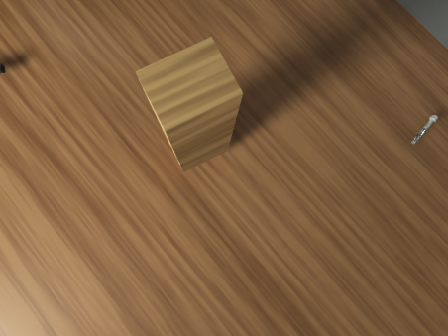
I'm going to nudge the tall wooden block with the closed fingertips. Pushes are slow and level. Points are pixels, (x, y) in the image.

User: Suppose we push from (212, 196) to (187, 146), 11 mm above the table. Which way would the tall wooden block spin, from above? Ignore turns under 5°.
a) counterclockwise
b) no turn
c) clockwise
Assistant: c
